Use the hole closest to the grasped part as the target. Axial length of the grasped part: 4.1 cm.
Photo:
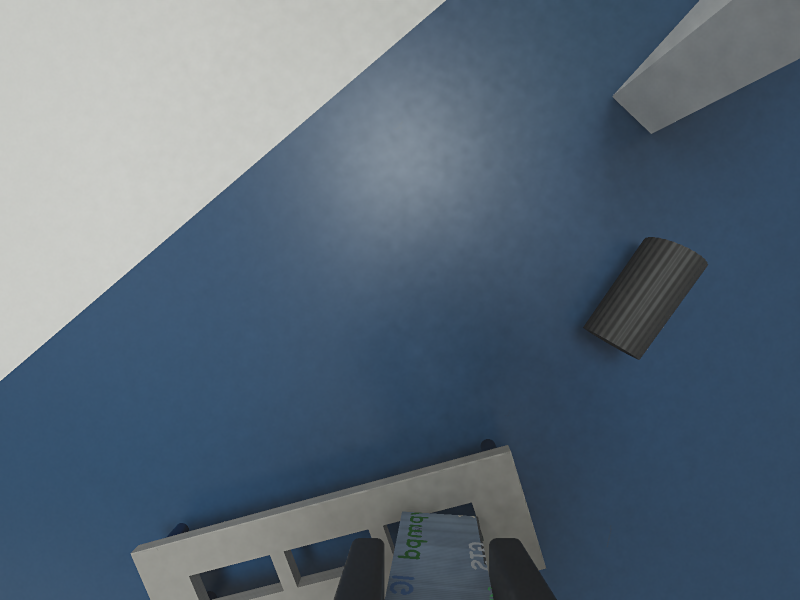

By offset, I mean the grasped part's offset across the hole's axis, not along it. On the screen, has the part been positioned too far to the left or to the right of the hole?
It has been positioned too far to the right.
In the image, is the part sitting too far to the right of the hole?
Yes
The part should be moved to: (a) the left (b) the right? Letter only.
a
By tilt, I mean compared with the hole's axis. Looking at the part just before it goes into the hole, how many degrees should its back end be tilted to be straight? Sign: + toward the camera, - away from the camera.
-10°
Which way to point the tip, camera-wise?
Toward the camera.
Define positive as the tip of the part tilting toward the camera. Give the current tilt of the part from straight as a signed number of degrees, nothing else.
-10
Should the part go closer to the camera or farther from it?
Farther
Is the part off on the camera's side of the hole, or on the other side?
the camera's side
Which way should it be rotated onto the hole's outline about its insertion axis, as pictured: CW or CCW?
CCW
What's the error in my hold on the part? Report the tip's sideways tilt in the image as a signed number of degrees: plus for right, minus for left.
3°
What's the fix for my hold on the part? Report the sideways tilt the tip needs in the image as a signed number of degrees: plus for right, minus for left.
-3°
